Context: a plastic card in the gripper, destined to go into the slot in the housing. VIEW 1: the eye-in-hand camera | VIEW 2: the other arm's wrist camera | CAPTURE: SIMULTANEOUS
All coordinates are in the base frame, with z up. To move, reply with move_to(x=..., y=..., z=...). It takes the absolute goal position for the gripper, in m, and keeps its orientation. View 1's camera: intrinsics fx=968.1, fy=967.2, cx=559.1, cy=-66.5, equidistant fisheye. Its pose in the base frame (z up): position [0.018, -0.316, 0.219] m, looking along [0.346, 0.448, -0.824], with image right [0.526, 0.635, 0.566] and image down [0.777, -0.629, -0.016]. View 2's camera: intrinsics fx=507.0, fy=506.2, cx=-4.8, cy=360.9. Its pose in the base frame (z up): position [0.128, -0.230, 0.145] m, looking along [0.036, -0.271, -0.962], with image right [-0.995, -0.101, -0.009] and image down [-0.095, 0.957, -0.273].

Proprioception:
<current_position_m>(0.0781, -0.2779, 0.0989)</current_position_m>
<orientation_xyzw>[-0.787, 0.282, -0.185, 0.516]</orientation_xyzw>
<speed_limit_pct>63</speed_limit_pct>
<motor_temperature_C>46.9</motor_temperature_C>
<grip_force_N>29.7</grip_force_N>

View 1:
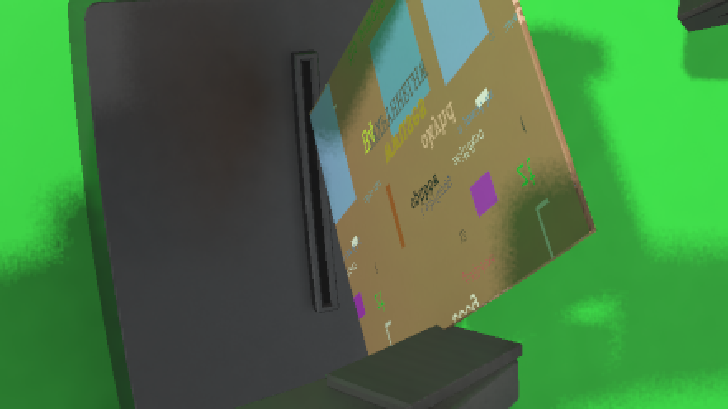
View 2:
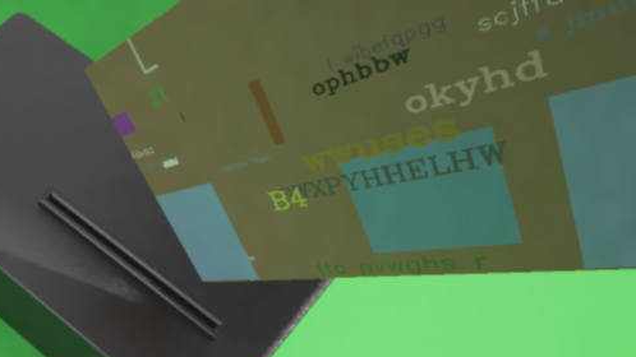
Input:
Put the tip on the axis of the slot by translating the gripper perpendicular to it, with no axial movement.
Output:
move_to(x=0.0765, y=-0.2718, z=0.0989)
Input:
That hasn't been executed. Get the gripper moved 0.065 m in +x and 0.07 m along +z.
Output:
move_to(x=0.1431, y=-0.2779, z=0.1689)
